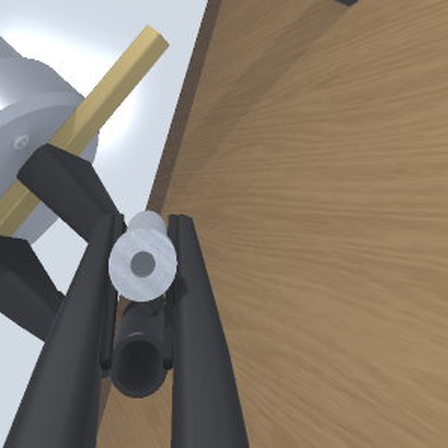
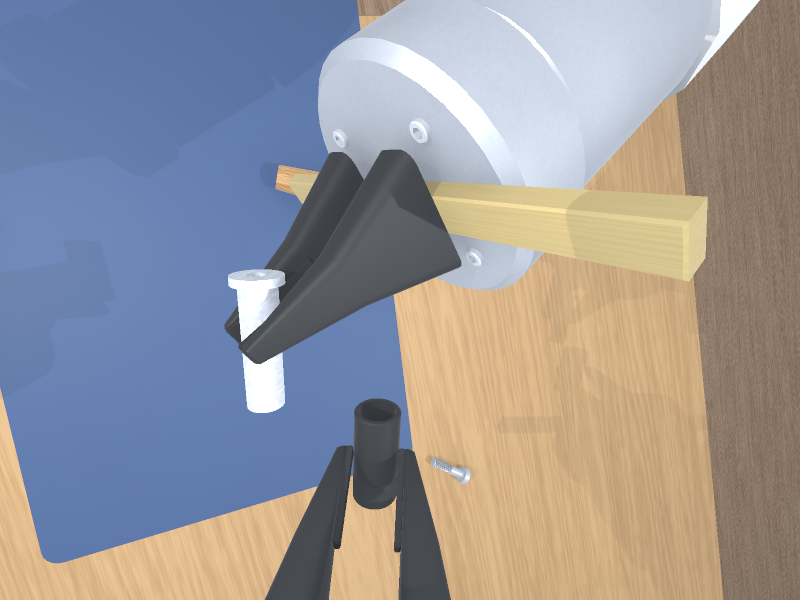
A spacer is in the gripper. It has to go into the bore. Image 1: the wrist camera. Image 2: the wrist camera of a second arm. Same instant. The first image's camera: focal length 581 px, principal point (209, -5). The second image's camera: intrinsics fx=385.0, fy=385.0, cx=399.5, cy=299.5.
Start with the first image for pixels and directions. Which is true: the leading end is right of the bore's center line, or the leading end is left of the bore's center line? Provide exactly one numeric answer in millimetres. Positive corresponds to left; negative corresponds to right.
-1.8
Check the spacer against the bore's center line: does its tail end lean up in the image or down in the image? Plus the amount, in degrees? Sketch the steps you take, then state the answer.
Leading end at (146, 231)
30 mm back along its center line: (143, 262)
If it were straight, that would be at (137, 262)
The difference has a component of 0.2 px down in the image
At about 6.17 px/mm, that's 0.2 / 6.17 = 0.0 mm
Its tail end leans asin(0.0 / 30) = 0° that way
Final answer: 0 deg
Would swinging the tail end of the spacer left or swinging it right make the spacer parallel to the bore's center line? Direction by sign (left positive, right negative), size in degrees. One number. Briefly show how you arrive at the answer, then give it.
Leading end at (146, 231)
30 mm back along its center line: (143, 262)
If it were straight, that would be at (137, 262)
The difference has a component of 5.7 px right
At about 5.77 px/mm, that's 5.7 / 5.77 = 1.0 mm
Its tail end leans asin(1.0 / 30) = 2° that way, so its leading end points left
Final answer: 2
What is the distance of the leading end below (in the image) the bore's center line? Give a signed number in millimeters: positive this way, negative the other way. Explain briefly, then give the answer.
Leading end at (146, 231), bore at (138, 365)
Gap along the axis ≈ 12.6 mm
Pushed straight in, it lands at (149, 221)
Its miss has a component of 143.7 px up in the image
Scale that way ≈ 4.53 px/mm
Offset = 143.7 / 4.53 = 31.7 mm
Final answer: -31.7
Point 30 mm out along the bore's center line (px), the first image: (127, 432)
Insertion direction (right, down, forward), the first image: [-0.05, 0.21, 0.98]
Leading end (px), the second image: (266, 403)
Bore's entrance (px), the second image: (377, 410)
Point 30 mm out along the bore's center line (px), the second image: (381, 315)
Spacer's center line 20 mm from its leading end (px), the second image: (260, 324)
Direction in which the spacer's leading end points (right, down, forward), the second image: [-0.03, 0.96, 0.28]
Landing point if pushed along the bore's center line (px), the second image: (269, 446)
